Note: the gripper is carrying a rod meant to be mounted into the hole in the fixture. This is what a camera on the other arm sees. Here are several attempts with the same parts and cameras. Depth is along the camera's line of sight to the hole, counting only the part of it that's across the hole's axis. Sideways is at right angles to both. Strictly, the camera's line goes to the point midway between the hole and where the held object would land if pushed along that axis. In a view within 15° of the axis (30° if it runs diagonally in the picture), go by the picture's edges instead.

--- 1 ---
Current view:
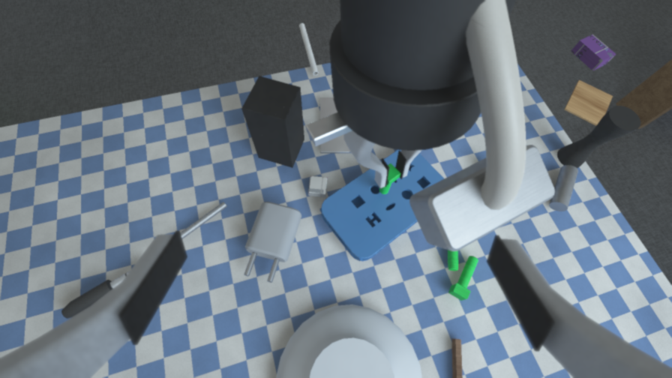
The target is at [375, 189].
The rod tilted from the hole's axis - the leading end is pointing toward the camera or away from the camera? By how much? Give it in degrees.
Away, 2°
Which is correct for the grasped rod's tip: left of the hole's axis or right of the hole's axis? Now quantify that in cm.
Right, 0.7 cm
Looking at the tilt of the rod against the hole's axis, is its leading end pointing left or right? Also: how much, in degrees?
Right, 2°
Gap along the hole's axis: 0.4 cm

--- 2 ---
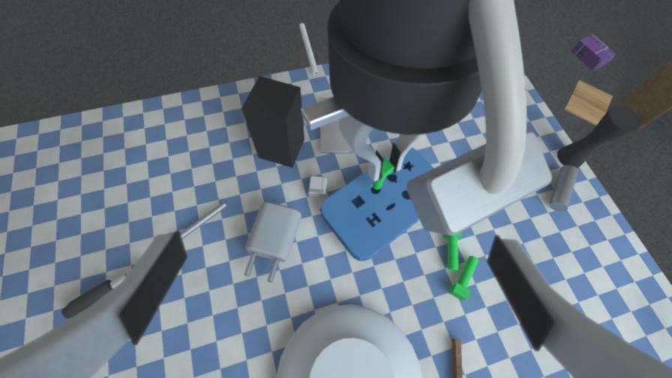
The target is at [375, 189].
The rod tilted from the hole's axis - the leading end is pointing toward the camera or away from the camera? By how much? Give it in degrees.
0°
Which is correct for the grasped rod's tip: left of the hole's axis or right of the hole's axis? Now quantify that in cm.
0.0 cm
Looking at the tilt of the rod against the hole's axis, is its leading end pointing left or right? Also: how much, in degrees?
0°
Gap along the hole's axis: 0.8 cm

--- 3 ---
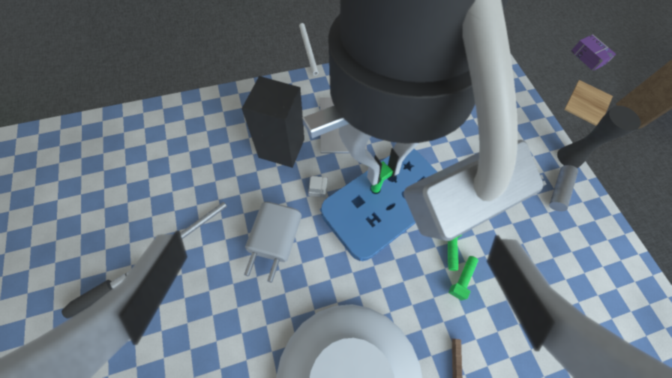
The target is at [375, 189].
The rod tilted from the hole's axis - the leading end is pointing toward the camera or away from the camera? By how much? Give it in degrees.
0°
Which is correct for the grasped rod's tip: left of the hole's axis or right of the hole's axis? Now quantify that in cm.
0.0 cm
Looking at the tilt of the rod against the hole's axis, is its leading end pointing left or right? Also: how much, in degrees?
0°
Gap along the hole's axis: 0.1 cm

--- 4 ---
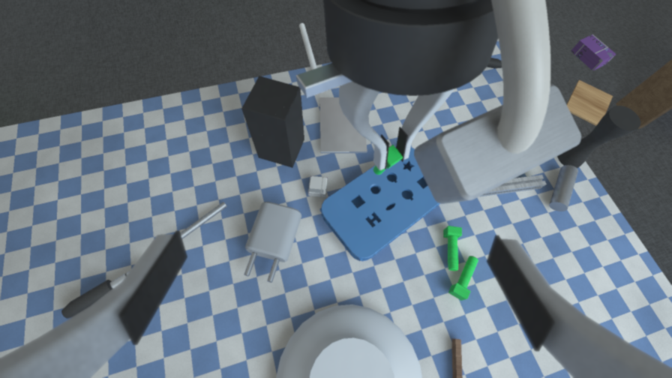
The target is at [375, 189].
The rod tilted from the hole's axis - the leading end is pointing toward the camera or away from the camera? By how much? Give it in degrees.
Away, 7°
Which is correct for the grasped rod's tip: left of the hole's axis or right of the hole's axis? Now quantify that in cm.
Left, 0.3 cm
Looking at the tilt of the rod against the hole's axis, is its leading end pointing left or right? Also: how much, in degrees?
Left, 10°
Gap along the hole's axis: 2.8 cm

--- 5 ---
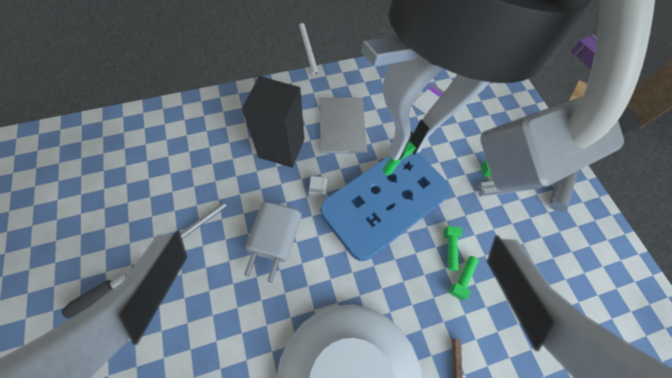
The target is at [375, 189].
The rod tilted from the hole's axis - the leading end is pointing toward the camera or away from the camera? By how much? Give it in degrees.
Toward, 9°
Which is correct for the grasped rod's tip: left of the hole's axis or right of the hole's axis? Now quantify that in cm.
Right, 0.4 cm
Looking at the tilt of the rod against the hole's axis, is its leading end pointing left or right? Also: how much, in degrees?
Left, 8°
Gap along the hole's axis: 3.0 cm
